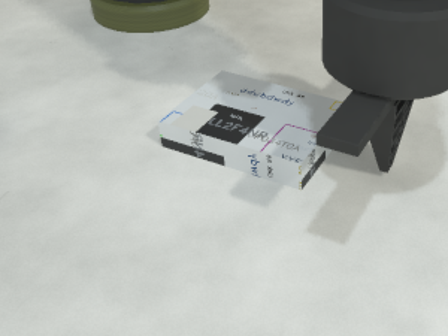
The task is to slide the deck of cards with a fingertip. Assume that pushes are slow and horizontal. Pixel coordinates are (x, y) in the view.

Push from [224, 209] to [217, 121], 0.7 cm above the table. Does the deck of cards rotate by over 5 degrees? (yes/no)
yes
